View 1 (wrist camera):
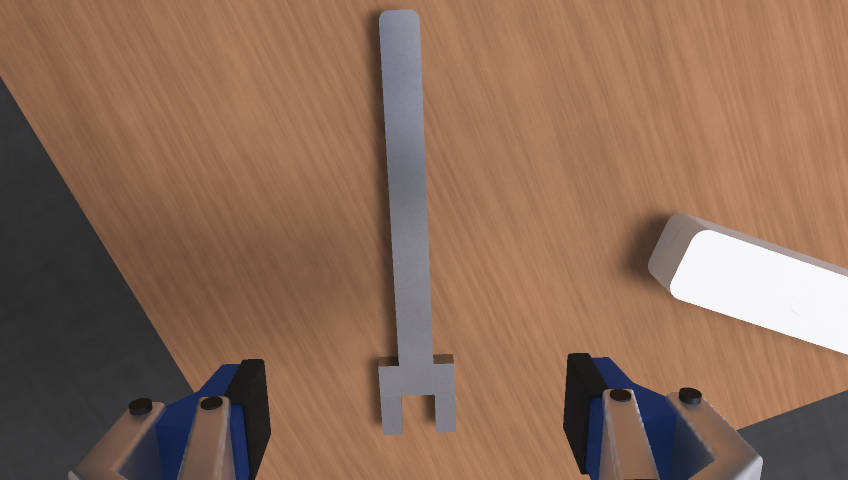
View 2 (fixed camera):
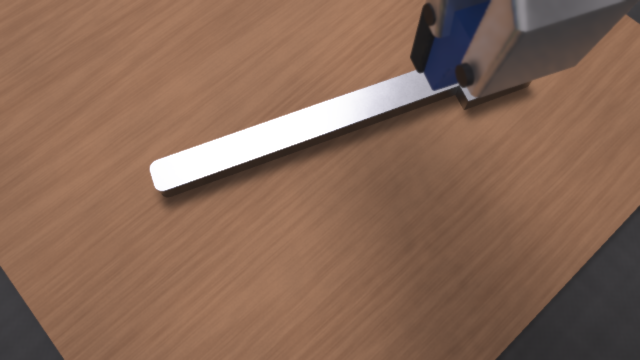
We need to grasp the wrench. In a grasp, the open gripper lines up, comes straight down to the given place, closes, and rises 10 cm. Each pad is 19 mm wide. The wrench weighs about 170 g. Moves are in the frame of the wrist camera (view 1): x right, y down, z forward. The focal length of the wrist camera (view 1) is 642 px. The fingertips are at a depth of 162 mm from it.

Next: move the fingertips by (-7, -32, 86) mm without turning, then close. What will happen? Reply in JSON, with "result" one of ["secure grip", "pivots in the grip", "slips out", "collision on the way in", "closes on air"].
{"result": "secure grip"}

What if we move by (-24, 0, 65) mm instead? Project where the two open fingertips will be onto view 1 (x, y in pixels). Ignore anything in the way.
(244, 352) and (456, 348)

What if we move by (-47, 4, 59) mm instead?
(172, 367) and (391, 363)
